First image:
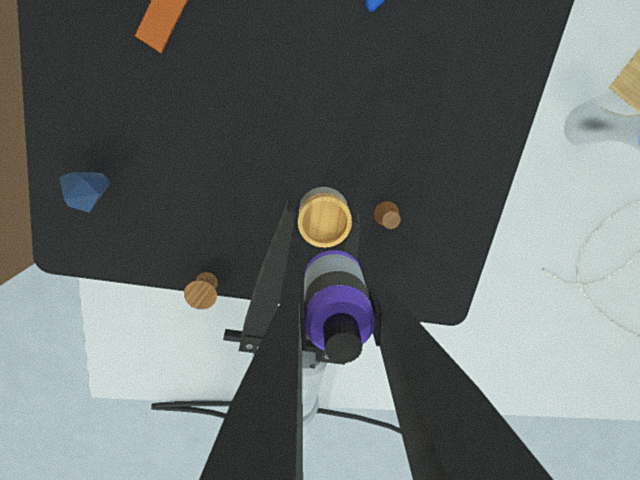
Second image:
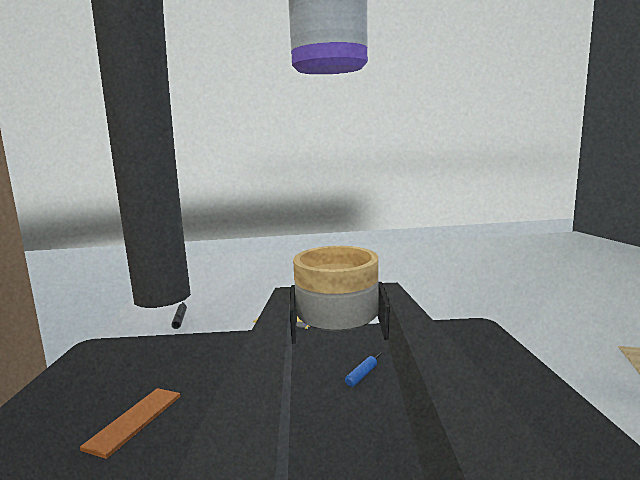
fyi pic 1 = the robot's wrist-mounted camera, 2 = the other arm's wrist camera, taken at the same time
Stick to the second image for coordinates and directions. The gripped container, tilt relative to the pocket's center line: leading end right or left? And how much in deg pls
0 degrees
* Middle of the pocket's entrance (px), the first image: (325, 222)
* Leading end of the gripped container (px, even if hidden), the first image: (332, 274)
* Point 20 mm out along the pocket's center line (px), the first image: (326, 234)
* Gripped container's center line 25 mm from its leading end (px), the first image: (337, 302)
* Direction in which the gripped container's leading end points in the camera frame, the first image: [-0.04, -0.39, 0.92]
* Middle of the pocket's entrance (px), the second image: (335, 257)
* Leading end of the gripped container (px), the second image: (329, 70)
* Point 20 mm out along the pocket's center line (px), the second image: (334, 206)
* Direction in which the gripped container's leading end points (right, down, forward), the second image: [0.04, 0.96, 0.26]
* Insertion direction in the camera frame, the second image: [0.04, 0.96, 0.26]
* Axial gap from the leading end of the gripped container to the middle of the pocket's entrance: 68.1 mm
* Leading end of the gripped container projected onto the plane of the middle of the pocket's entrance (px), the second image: (335, 257)
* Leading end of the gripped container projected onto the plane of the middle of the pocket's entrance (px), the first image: (325, 222)

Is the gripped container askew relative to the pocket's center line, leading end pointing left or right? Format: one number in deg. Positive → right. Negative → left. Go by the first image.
0
